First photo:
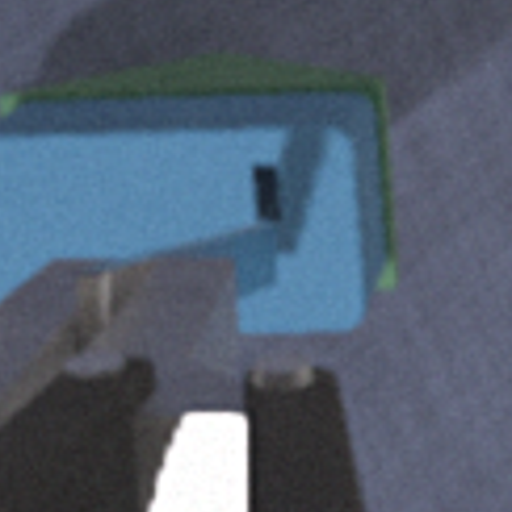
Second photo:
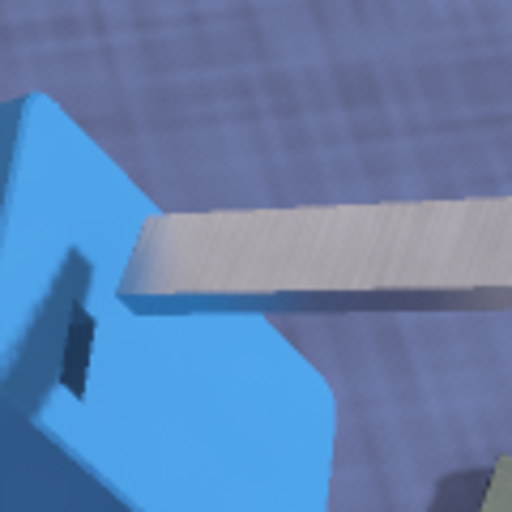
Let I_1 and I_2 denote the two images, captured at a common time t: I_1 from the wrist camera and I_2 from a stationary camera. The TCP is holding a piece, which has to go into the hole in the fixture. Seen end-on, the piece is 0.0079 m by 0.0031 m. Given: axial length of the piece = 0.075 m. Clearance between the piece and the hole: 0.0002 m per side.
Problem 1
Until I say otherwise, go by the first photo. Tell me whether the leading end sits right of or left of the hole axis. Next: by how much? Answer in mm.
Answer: right, 0.5 mm

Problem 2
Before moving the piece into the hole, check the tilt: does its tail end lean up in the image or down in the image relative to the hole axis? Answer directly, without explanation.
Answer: up

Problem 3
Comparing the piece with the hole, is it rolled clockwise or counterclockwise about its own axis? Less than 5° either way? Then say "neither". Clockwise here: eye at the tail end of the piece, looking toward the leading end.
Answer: neither

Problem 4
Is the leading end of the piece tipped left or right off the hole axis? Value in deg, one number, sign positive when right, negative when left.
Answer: 0.9

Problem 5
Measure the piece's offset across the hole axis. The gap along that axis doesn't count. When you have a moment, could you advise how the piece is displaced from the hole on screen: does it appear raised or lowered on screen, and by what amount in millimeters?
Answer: Lowered, 7.2 mm
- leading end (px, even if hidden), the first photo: (266, 253)
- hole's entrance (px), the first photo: (266, 193)
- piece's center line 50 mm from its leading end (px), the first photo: (164, 288)
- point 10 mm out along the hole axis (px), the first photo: (251, 213)
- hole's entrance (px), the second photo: (78, 350)
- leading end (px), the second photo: (135, 265)
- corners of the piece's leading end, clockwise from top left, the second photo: (142, 225), (155, 238), (127, 306), (115, 292)
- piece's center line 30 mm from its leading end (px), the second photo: (454, 255)
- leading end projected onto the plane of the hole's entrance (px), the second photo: (88, 277)
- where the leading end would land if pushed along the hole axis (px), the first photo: (273, 243)

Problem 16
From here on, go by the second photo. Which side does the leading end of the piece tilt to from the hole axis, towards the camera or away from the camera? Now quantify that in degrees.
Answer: away, 8.0°
